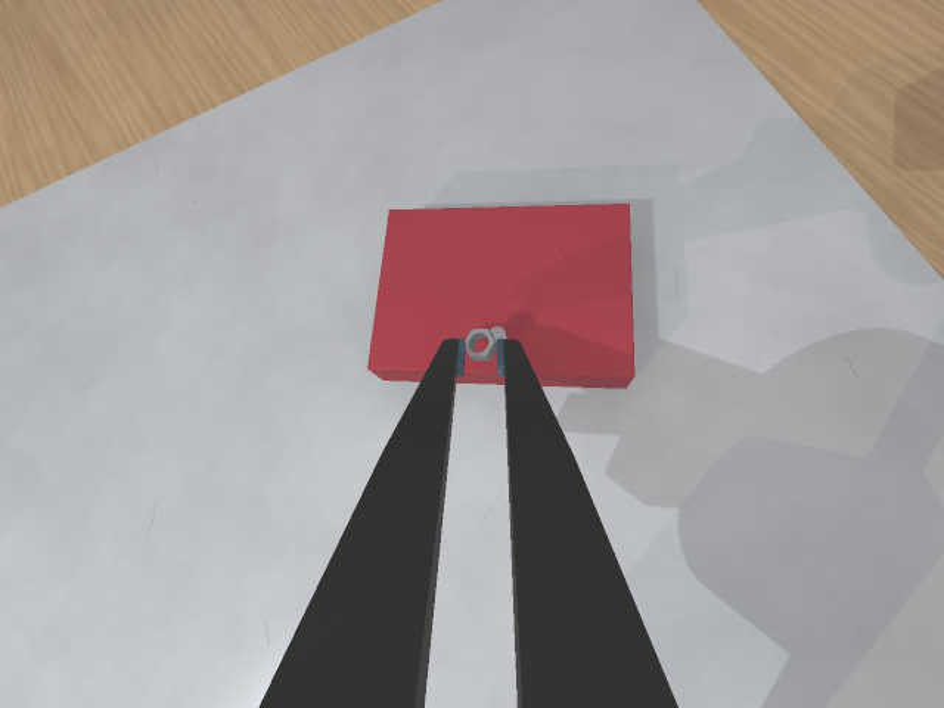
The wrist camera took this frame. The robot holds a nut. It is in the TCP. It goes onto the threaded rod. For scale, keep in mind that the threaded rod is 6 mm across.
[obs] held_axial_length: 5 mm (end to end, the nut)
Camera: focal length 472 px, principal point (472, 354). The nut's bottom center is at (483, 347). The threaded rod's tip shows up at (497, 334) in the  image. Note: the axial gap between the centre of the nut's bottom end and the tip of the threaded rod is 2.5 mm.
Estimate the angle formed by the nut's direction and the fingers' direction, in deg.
52

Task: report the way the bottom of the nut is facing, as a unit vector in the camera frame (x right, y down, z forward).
[0.35, 0.29, 0.89]

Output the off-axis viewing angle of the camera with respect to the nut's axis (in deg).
27

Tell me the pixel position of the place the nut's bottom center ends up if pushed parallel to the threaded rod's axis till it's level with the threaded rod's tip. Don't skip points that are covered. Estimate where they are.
(484, 349)

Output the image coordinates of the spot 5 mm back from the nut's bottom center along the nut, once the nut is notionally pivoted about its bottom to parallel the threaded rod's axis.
(481, 342)

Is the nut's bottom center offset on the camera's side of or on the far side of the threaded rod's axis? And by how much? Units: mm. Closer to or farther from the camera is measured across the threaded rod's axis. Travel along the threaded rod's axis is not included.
4.0 mm to the camera's side

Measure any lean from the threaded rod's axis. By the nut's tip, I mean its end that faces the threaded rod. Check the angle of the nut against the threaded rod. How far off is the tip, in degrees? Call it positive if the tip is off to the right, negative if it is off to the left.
+11°
